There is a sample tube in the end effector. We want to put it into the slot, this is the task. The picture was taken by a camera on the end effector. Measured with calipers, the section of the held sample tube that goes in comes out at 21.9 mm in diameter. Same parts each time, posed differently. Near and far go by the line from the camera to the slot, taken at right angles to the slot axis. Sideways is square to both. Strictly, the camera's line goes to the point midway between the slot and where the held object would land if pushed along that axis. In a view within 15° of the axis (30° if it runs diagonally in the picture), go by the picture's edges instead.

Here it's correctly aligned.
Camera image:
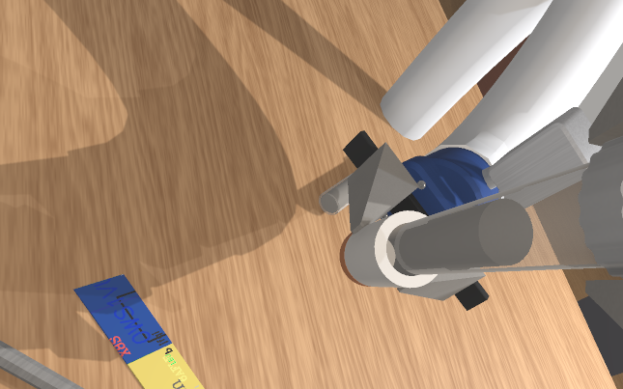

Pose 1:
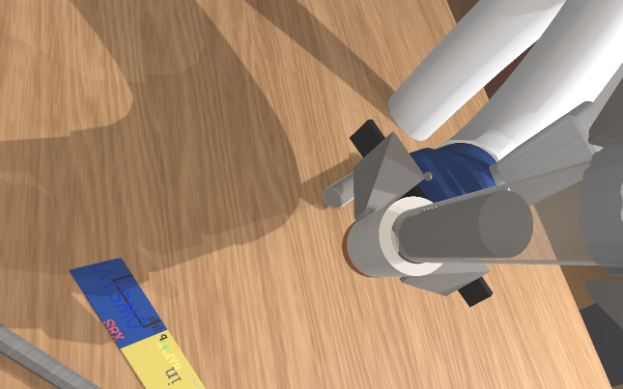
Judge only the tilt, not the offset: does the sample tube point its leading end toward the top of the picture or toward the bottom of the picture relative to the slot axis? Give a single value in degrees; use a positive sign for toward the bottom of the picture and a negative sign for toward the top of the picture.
-3
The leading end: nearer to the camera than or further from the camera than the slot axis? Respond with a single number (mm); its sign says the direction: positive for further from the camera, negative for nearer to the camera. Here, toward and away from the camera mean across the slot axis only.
-0.1
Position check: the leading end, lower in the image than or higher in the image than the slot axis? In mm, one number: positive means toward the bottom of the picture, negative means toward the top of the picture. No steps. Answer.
-0.1
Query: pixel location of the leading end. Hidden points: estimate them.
(418,235)
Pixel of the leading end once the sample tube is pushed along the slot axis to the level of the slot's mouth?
(416,236)

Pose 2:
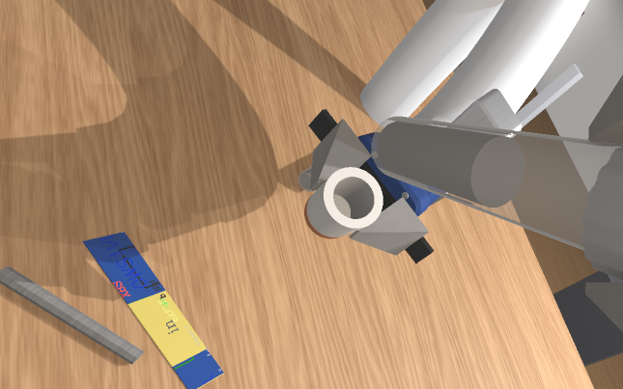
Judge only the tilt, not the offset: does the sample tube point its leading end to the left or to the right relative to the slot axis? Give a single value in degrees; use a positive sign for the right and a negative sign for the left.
-7
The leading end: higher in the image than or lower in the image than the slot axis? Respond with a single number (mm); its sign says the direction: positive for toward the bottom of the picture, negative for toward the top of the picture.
-5.7
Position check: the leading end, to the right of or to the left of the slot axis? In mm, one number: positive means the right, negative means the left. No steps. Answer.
-3.8
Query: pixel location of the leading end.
(396,147)
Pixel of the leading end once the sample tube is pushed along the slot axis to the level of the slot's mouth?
(347,186)

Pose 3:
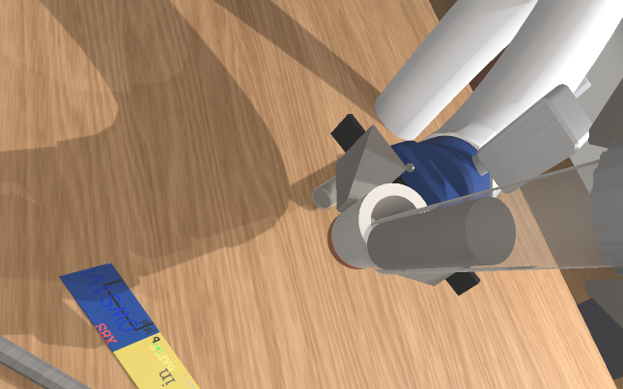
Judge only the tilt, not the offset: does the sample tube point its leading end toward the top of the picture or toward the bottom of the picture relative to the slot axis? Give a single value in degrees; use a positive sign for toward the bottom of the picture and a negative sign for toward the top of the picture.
-5
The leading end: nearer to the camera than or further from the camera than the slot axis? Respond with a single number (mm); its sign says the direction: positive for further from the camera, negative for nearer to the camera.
-11.5
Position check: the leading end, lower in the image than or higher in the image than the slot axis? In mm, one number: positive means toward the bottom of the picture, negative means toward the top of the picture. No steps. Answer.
+7.6
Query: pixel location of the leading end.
(386,246)
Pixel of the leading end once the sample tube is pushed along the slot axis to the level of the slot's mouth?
(379,248)

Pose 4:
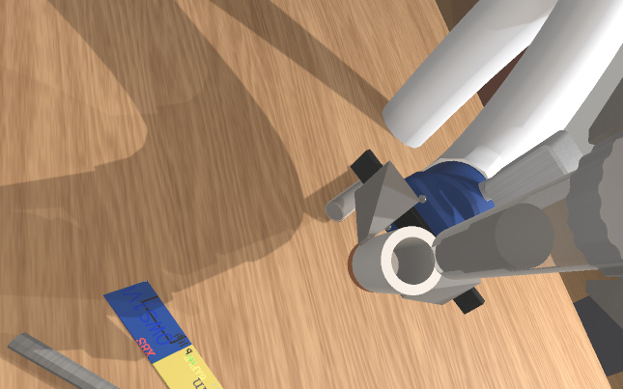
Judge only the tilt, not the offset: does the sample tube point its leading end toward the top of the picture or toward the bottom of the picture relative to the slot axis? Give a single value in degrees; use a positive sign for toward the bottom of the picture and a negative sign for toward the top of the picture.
+2
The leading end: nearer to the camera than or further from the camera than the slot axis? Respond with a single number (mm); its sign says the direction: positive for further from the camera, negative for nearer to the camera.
+7.1
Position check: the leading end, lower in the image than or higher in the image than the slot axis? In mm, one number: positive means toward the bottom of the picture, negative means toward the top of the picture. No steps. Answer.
-0.8
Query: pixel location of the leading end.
(455,254)
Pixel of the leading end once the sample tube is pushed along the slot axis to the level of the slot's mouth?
(426,257)
